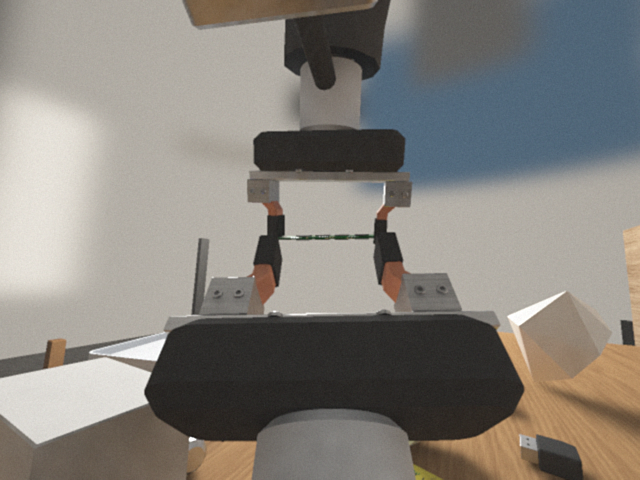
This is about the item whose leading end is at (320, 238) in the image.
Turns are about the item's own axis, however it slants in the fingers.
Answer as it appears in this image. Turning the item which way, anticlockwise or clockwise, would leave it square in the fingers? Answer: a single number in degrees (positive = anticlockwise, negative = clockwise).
-4
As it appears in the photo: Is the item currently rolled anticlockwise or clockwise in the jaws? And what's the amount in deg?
Anticlockwise, 4 degrees
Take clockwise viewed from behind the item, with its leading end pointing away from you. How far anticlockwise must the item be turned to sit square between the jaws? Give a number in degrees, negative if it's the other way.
4
